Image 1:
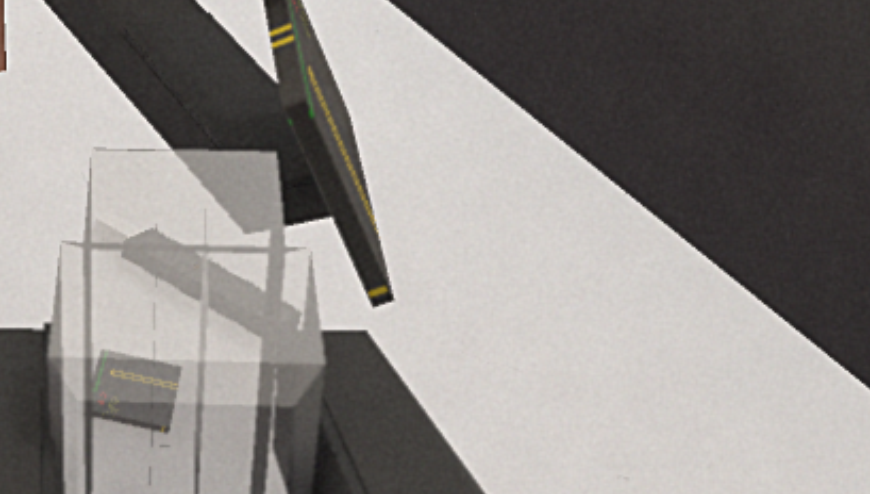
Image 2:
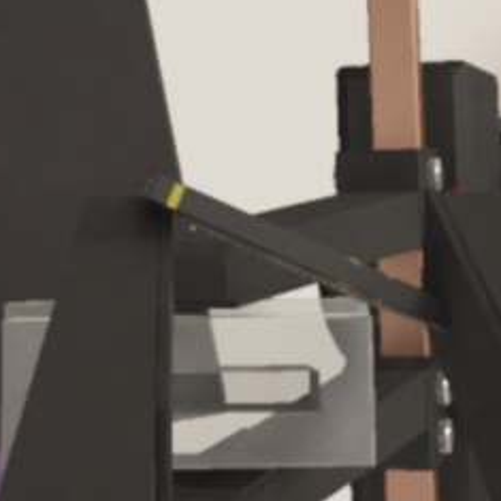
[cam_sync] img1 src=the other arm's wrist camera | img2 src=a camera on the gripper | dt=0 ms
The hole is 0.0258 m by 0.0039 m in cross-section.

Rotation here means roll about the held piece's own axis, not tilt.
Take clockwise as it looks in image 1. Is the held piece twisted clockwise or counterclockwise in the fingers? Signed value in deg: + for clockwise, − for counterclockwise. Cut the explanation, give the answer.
-24
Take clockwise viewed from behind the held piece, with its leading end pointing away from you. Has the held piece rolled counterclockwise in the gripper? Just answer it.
no
